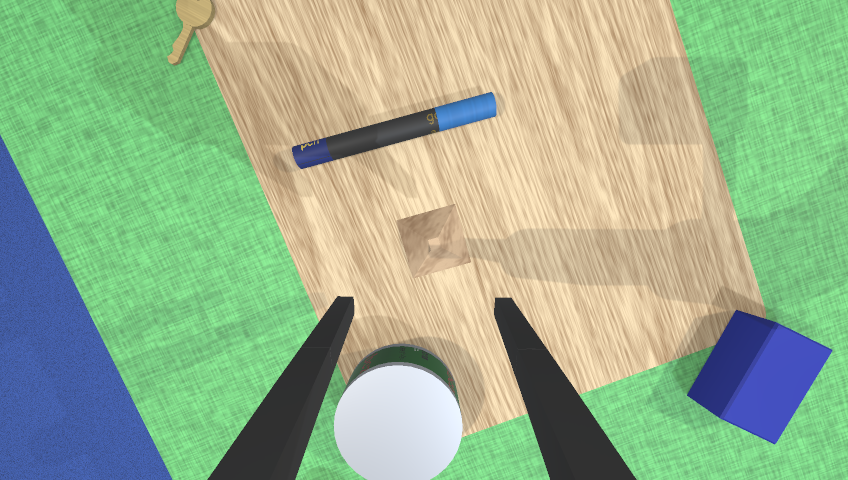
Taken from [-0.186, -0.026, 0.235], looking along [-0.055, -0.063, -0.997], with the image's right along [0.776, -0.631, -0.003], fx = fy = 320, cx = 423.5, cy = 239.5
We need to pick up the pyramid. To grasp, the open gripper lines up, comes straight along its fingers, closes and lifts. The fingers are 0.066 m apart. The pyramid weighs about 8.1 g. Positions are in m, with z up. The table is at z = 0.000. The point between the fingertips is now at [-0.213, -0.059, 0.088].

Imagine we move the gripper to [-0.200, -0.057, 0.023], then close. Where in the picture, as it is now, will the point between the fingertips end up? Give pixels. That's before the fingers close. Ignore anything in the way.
[438, 263]

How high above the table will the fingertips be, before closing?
0.023 m

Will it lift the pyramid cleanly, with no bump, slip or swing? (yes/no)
no

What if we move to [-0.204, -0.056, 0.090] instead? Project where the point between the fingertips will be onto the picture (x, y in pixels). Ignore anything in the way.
[436, 289]

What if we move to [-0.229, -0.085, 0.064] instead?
[431, 346]
